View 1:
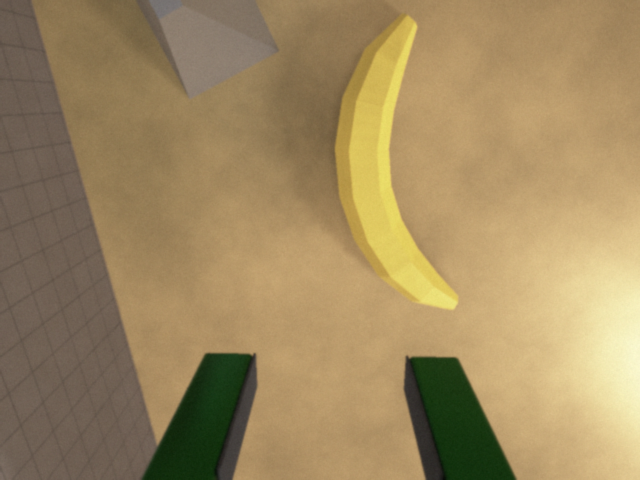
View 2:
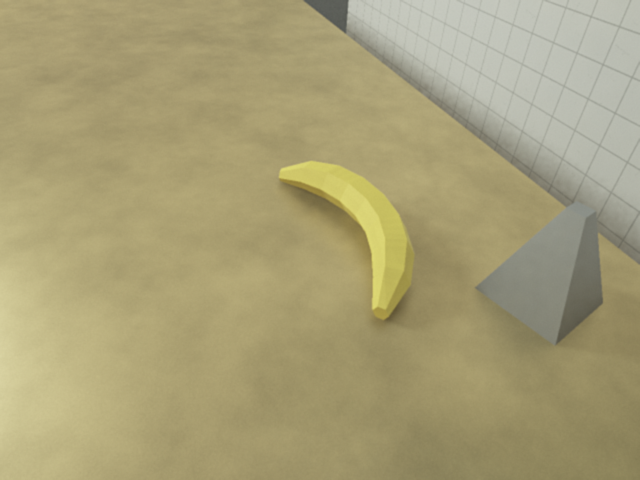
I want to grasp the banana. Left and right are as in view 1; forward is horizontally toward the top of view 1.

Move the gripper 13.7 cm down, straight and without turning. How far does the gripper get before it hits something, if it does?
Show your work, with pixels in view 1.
Path of the gripper's tip: [330, 371] to [332, 229]
Height above the table: 15.3 cm to 1.6 cm
After 13.0 cm, a finger hits the banana at [369, 224].
Answer: About 13.0 cm
